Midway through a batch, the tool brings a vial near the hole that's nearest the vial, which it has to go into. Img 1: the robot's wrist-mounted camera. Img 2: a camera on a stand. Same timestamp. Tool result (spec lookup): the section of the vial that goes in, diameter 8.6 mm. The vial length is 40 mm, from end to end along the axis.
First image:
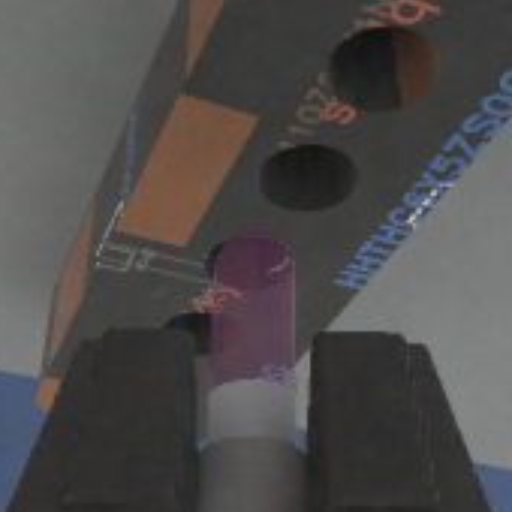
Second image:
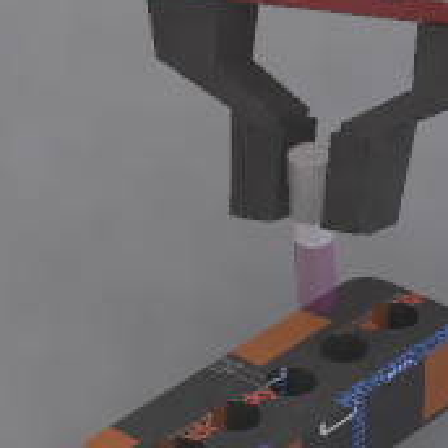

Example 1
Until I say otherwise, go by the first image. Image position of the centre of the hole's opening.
(308, 179)
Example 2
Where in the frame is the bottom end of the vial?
(255, 239)
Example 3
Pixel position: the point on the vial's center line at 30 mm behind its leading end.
(251, 501)
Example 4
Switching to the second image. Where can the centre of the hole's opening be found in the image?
(343, 348)
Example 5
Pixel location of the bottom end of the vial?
(316, 312)
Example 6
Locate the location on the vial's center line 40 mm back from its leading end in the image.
(311, 155)
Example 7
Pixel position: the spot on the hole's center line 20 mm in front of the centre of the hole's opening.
(343, 271)
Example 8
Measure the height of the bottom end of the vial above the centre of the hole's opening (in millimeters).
8.5 mm
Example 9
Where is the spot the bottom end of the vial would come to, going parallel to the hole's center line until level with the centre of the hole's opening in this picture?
(316, 344)
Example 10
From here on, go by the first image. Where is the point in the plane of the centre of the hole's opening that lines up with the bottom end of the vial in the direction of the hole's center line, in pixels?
(254, 181)
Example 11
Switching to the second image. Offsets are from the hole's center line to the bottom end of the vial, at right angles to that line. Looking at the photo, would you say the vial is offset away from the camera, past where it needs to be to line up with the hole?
Yes
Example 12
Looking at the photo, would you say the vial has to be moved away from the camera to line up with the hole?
No
